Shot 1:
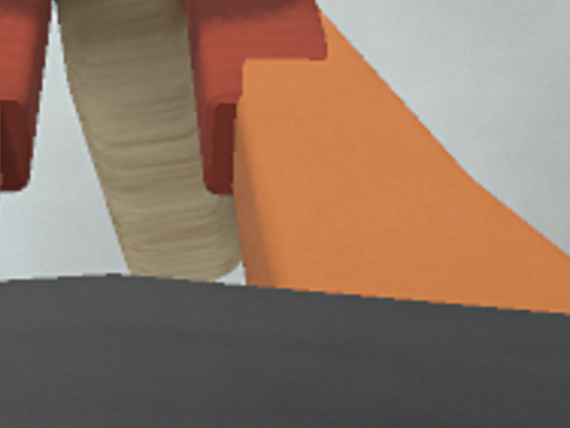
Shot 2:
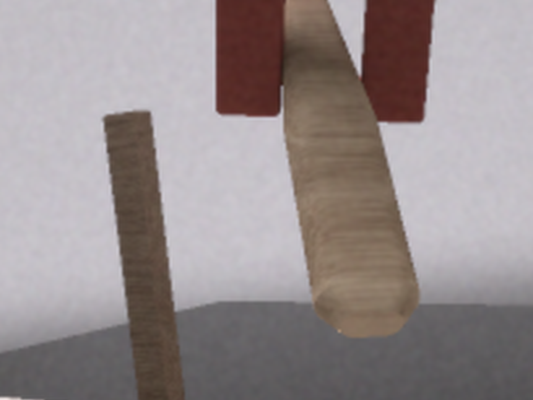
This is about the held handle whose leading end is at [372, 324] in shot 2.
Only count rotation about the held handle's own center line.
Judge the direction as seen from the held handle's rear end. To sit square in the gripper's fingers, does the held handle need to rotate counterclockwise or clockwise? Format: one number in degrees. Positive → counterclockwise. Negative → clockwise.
-4
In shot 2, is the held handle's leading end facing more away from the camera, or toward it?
toward
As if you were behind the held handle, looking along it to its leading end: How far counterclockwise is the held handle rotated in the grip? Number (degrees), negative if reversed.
4
